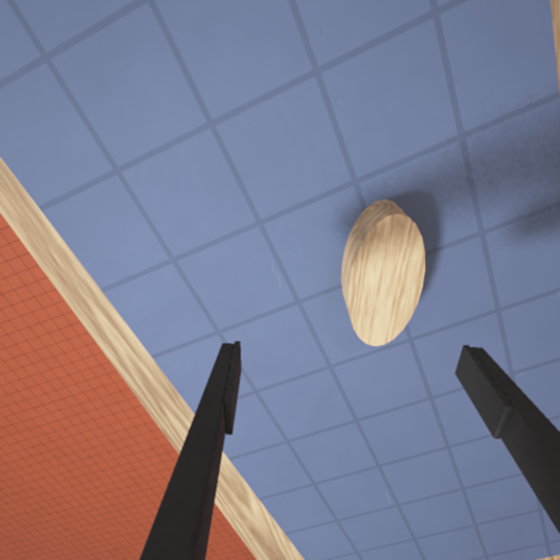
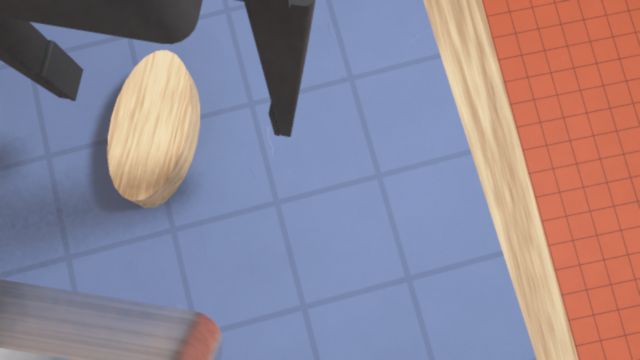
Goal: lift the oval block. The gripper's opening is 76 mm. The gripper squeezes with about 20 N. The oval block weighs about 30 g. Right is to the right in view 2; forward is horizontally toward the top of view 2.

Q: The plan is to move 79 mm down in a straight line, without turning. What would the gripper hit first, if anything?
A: The oval block
